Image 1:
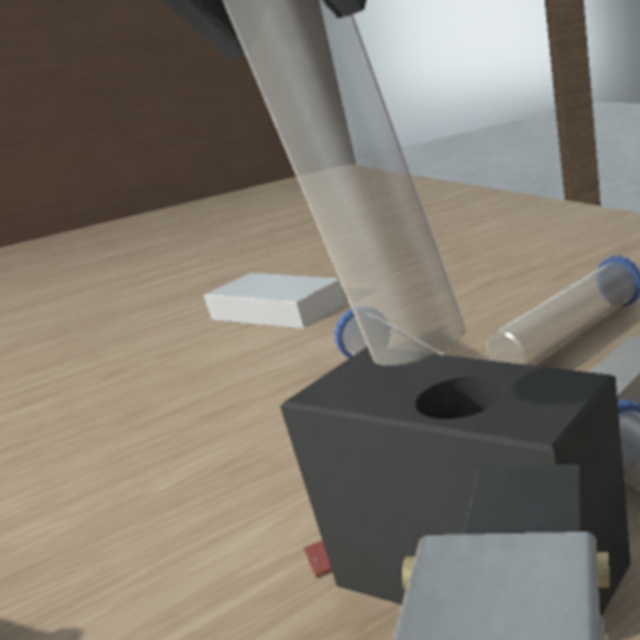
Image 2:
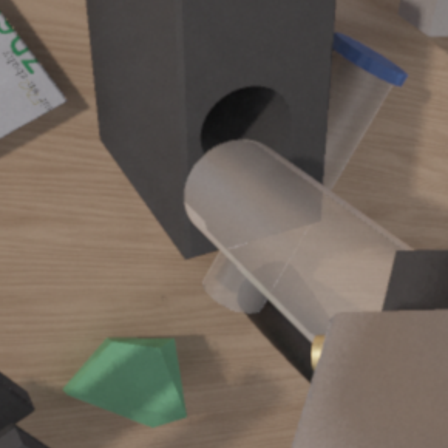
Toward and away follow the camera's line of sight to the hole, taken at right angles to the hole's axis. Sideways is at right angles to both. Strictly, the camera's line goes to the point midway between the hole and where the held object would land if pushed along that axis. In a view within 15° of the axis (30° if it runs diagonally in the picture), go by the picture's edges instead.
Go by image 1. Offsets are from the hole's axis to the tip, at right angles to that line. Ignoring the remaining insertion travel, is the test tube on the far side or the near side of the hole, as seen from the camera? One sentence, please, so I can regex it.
It is on the near side.

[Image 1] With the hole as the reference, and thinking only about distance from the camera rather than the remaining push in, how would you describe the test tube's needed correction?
Further from the camera

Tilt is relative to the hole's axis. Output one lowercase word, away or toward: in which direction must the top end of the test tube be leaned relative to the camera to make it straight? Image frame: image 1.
toward

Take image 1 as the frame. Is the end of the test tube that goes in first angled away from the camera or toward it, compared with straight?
toward

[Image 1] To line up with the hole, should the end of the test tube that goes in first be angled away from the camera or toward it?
away

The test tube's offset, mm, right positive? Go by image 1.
-8.3 mm

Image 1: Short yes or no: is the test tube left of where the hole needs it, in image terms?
Yes

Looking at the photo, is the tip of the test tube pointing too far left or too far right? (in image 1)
It's pointing too far right.
